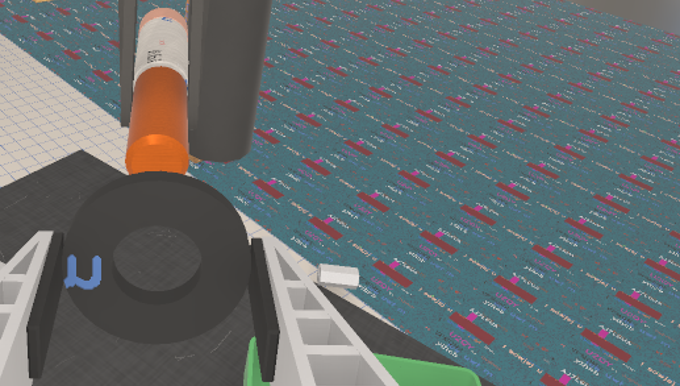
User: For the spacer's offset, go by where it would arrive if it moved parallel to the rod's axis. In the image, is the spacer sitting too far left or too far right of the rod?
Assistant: Right

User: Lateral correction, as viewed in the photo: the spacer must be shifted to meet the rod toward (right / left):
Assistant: Left

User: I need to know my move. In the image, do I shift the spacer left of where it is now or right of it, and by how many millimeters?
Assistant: Left of it, 1 mm

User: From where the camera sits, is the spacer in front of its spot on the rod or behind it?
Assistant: in front

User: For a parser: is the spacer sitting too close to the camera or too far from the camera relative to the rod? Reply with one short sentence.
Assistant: It is too close to the camera.

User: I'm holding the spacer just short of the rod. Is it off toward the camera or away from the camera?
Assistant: It's off toward the camera.

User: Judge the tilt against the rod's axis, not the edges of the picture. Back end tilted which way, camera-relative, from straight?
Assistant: Toward the camera.

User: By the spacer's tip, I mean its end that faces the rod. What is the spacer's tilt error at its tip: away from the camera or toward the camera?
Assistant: The tip is off by 7° away from the camera.

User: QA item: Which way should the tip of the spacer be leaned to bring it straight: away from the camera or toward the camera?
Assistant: The tip should be leaned 7° toward the camera.
